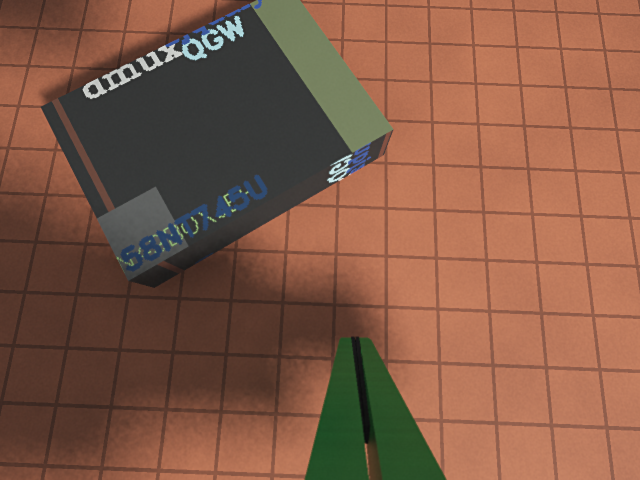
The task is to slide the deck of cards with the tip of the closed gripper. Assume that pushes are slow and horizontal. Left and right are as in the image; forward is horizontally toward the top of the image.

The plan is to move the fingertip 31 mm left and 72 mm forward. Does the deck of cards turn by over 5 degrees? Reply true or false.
true
